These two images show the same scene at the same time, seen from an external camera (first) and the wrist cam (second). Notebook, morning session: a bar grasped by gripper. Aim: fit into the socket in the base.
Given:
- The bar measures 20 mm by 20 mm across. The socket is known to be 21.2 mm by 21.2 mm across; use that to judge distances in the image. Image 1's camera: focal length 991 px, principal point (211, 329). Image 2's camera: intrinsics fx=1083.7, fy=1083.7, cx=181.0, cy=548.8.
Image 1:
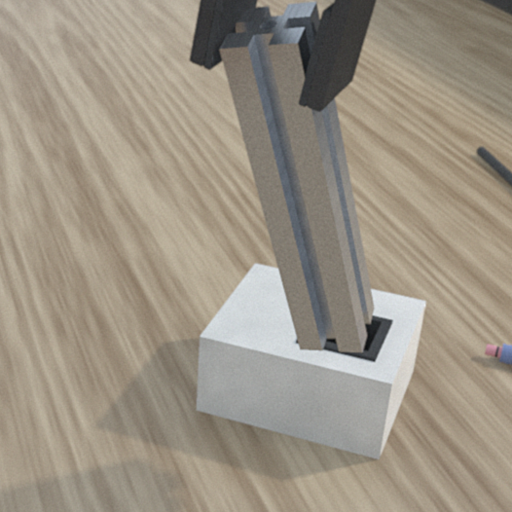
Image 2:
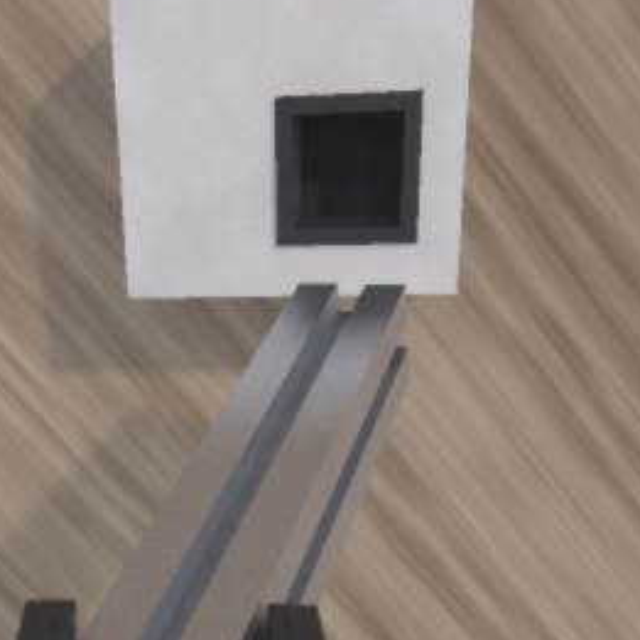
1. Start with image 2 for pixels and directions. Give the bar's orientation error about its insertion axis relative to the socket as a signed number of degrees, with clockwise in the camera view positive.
-2°
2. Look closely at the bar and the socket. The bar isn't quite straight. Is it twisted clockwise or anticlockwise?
anticlockwise
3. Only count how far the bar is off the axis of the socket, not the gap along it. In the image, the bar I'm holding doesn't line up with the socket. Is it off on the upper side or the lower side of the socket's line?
lower
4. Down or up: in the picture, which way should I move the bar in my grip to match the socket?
up
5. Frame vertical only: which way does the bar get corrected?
Toward the top
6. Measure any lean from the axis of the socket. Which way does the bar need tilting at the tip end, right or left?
Left
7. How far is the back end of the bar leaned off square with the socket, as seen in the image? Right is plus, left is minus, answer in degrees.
-11°
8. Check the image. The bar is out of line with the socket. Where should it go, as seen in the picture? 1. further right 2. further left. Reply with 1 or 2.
2
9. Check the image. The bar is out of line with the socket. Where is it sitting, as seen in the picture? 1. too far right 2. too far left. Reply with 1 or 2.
1
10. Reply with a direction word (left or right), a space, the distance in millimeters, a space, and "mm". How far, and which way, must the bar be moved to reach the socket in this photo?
left 4 mm
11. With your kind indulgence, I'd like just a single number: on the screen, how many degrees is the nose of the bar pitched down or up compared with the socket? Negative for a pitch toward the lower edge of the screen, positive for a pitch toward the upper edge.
+17°
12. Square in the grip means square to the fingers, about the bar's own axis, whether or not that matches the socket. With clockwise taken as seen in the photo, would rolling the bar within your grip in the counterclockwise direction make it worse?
Yes
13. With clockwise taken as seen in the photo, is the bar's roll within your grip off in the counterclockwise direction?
Yes
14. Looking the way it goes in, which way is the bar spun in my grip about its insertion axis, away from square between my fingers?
Counterclockwise
